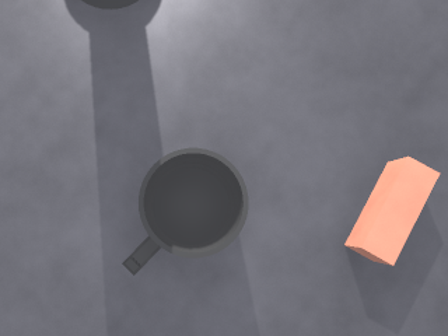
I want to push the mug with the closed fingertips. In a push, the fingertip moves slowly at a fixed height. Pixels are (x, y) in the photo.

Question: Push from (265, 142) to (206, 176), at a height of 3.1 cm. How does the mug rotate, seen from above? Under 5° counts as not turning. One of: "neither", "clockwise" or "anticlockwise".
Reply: anticlockwise
